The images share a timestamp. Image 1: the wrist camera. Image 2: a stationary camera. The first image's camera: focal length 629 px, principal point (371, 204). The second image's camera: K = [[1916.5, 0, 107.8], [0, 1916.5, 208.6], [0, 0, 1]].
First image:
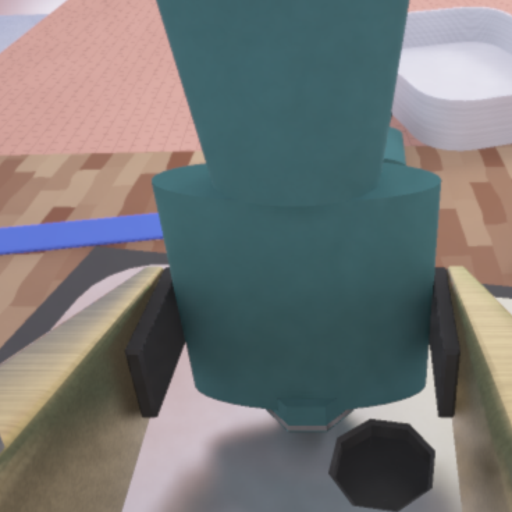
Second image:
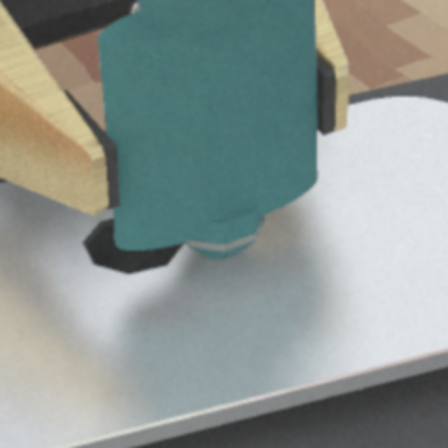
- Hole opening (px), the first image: (382, 462)
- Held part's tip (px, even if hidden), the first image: (312, 414)
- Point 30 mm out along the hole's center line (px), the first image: (384, 328)
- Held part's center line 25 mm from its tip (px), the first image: (305, 311)
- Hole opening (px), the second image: (133, 243)
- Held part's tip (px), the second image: (220, 248)
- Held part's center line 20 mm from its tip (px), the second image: (215, 156)
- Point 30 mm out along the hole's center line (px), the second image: (125, 104)
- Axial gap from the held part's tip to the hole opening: 0 mm
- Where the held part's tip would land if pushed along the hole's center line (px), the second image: (220, 249)
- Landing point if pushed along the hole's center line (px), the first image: (312, 415)

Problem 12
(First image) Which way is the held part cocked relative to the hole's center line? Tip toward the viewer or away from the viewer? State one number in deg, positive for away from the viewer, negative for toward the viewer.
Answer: 1

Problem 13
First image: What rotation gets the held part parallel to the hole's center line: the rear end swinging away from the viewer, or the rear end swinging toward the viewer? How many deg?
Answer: Away, 1°

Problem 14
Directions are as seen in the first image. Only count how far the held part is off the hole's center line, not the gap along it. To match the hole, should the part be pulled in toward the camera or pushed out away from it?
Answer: Pulled in

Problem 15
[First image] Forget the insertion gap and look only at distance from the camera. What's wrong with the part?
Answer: Too far from the camera.

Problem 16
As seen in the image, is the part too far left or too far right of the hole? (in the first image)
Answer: Too far left

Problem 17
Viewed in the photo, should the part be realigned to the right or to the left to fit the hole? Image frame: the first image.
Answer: Right
